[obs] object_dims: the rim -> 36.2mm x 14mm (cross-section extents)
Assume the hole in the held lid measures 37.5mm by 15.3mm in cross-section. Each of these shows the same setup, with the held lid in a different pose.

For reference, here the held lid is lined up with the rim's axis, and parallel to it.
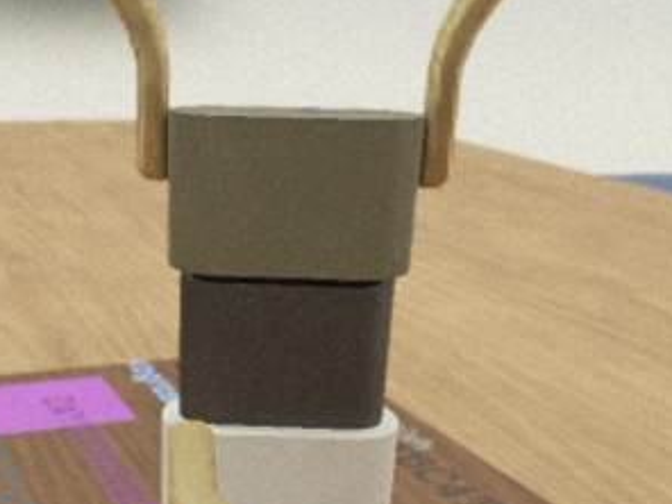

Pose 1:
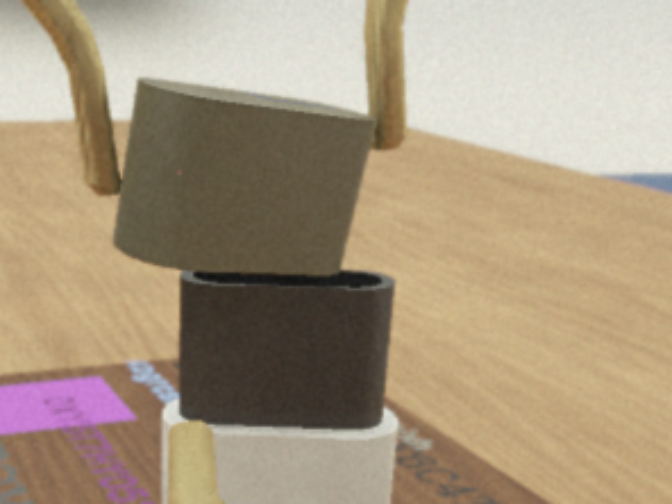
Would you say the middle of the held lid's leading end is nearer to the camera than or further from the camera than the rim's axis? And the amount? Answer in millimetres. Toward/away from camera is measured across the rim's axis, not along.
nearer, 6.8 mm
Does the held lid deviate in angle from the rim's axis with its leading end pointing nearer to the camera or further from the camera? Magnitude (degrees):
0°
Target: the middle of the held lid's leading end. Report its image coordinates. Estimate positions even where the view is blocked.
(229, 256)
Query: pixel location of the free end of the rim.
(287, 276)
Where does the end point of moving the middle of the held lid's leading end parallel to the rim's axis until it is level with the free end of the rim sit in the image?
(229, 284)
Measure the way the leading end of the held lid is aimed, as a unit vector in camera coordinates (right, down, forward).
[-0.18, 0.90, 0.40]
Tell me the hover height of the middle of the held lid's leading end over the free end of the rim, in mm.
4.6 mm

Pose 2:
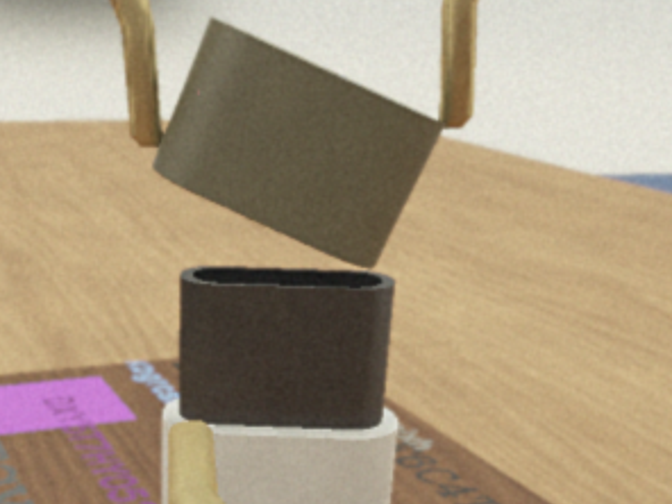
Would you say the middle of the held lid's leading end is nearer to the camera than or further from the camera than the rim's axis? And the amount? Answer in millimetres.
further, 0.3 mm
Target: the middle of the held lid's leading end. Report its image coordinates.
(263, 216)
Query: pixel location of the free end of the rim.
(287, 276)
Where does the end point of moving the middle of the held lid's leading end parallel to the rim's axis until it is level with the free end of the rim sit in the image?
(261, 275)
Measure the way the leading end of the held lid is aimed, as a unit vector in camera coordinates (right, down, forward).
[-0.39, 0.84, 0.38]
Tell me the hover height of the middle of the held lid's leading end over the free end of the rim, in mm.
10.0 mm

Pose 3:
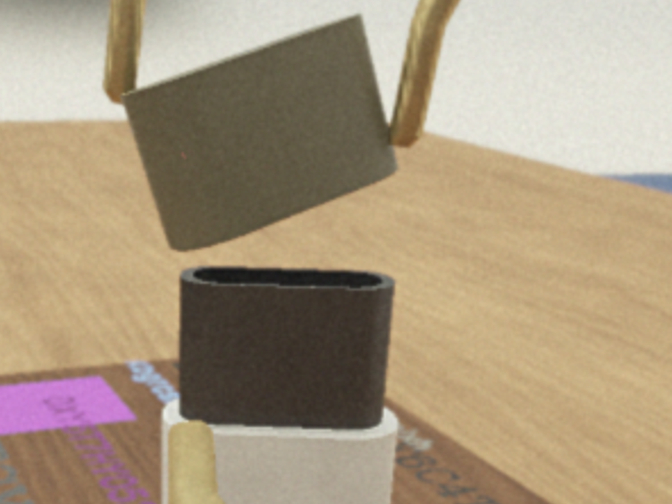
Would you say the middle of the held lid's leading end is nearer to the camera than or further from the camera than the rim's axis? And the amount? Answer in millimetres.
nearer, 1.9 mm
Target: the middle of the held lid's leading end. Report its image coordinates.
(284, 208)
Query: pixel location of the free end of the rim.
(287, 276)
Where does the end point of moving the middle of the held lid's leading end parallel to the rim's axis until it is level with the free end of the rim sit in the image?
(281, 279)
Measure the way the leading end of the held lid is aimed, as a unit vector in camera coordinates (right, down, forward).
[0.30, 0.88, 0.36]
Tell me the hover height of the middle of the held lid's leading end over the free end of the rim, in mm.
11.7 mm

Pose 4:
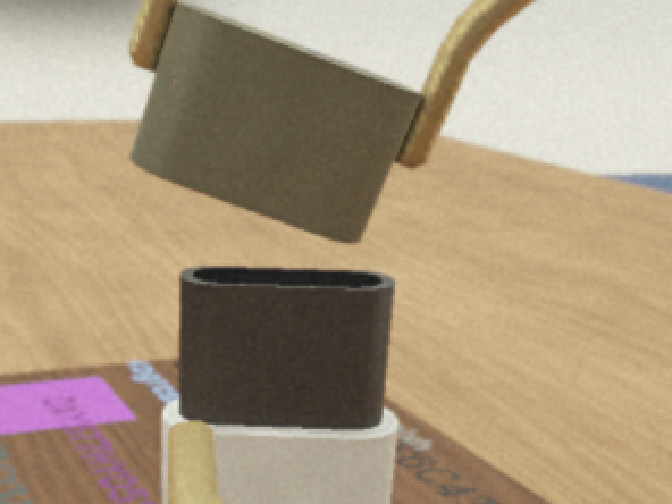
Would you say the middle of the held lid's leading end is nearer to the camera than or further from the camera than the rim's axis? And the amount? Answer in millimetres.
further, 0.4 mm
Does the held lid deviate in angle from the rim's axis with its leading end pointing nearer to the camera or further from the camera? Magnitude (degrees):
further, 1°
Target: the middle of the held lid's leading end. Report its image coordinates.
(245, 198)
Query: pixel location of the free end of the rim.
(287, 276)
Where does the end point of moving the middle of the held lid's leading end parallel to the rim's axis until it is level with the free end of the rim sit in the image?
(243, 274)
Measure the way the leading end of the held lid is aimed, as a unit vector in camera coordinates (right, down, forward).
[-0.33, 0.85, 0.41]
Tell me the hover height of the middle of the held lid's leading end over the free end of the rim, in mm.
12.7 mm

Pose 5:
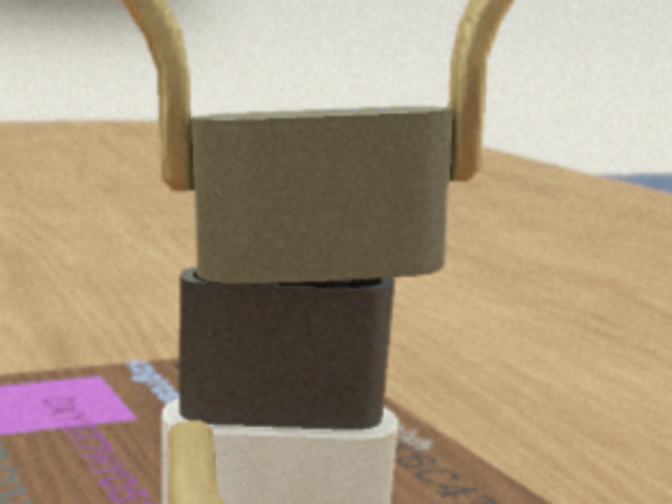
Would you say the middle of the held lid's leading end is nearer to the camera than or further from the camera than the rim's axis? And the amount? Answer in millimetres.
nearer, 3.4 mm
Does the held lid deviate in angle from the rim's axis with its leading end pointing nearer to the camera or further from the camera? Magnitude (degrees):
nearer, 2°
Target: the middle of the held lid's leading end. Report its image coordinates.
(319, 269)
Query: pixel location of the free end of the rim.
(287, 276)
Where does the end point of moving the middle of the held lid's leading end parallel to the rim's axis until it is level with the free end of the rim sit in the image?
(319, 283)
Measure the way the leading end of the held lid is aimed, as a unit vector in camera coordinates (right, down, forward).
[0.04, 0.93, 0.36]
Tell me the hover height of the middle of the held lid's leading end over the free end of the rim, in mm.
2.2 mm

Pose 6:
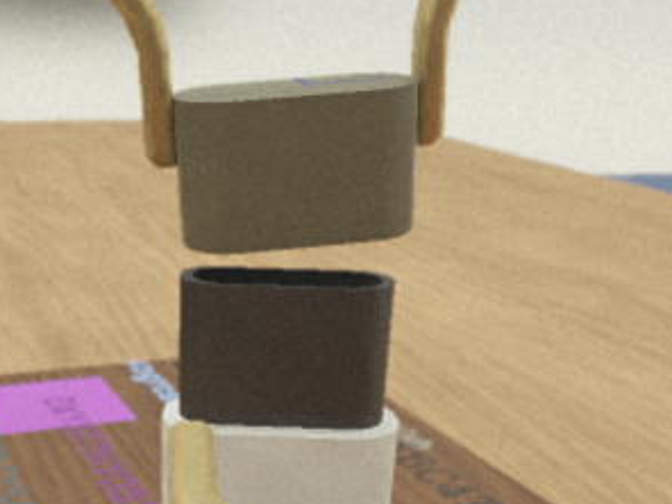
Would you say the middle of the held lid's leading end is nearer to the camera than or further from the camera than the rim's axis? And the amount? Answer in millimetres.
further, 10.4 mm
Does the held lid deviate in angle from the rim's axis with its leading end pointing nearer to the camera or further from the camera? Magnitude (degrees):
further, 5°
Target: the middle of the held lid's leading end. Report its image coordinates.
(296, 233)
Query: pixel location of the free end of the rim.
(287, 276)
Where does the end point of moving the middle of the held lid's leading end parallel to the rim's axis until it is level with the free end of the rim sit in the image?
(295, 263)
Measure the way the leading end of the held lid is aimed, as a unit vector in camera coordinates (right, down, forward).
[0.06, 0.88, 0.47]
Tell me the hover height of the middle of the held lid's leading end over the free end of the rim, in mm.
5.3 mm

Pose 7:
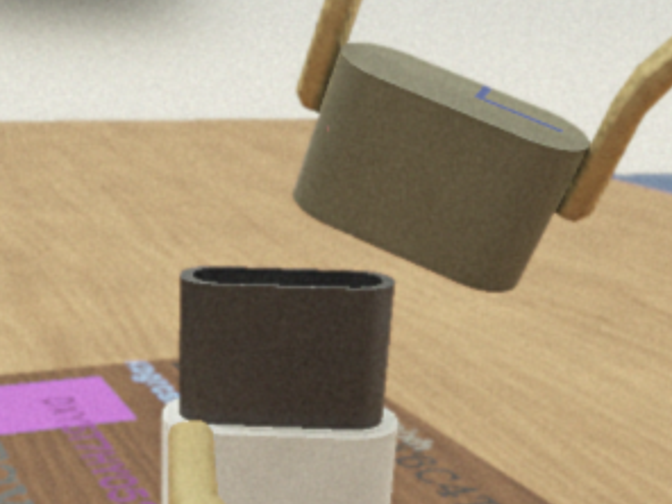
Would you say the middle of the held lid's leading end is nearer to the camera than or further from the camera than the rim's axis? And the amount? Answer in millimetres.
further, 3.7 mm
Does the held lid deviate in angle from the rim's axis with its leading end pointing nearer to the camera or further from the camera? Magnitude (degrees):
further, 14°
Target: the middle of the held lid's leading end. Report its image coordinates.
(404, 235)
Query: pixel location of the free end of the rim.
(287, 276)
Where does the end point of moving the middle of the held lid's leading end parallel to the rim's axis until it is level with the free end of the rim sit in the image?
(400, 277)
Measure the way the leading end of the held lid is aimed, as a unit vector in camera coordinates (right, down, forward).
[-0.25, 0.75, 0.61]
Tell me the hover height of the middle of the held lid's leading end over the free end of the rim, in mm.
7.0 mm
